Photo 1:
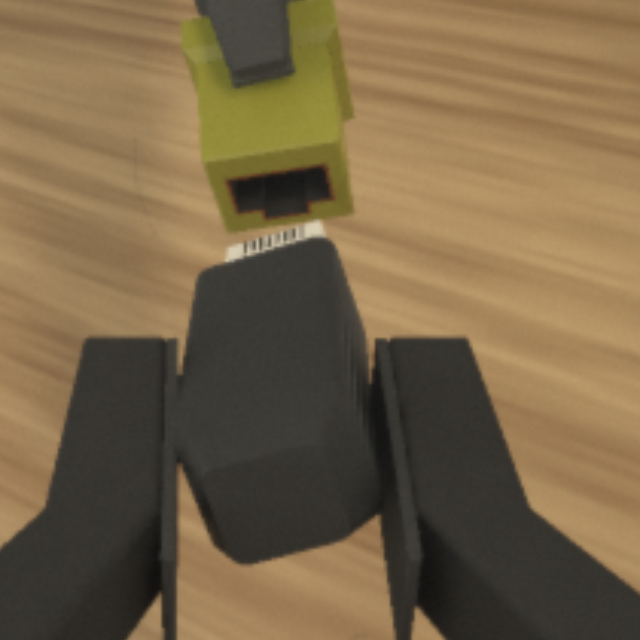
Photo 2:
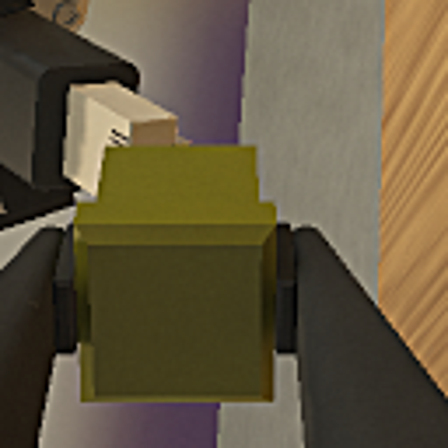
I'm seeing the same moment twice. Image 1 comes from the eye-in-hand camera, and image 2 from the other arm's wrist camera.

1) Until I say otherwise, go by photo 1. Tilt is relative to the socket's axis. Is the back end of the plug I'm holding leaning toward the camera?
Yes.
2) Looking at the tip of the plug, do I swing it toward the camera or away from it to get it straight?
Toward
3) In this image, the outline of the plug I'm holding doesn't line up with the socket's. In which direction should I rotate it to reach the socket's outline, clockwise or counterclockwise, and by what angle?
Clockwise, 8°.
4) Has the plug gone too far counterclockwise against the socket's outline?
Yes
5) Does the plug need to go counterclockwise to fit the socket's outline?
No
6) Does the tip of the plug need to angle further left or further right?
Further left
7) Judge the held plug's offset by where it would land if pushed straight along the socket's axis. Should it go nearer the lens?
No
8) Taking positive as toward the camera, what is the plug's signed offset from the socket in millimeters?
+4.0 mm
